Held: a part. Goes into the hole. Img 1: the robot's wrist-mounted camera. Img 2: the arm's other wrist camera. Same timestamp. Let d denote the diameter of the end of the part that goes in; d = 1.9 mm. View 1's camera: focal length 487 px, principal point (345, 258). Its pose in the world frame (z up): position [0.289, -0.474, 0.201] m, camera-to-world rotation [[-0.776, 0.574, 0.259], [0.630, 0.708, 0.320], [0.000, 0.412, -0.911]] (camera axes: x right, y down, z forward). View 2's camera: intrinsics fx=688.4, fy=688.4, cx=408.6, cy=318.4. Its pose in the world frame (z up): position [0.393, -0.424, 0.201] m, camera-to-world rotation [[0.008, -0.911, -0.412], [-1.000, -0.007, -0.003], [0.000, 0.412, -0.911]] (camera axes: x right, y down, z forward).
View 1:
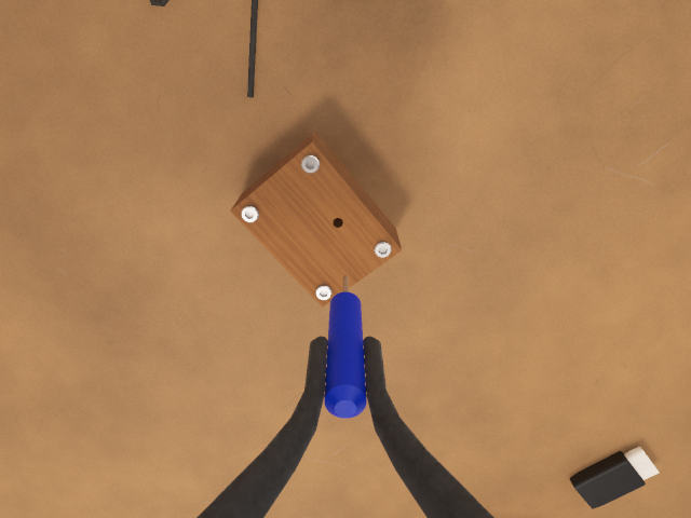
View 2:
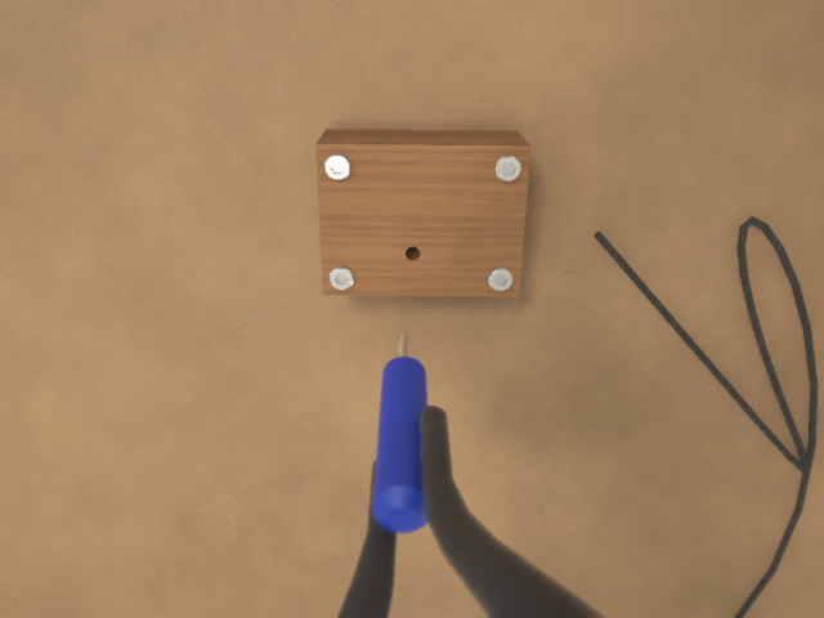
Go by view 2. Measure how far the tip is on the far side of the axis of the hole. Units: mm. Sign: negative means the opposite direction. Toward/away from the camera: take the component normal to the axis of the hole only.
2.2

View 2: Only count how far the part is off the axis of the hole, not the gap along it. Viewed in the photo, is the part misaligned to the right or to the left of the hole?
Left

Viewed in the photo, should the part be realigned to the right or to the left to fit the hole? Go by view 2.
Right
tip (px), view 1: (345, 274)
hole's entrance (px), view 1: (337, 222)
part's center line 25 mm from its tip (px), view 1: (345, 317)
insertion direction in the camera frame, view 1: [0.00, -0.41, 0.91]
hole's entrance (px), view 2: (412, 253)
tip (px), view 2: (404, 332)
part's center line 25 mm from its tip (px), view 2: (404, 392)
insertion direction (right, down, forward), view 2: [0.00, -0.41, 0.91]
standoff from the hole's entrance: 45.2 mm
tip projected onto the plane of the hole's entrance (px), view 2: (405, 261)
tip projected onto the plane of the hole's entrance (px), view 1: (345, 223)
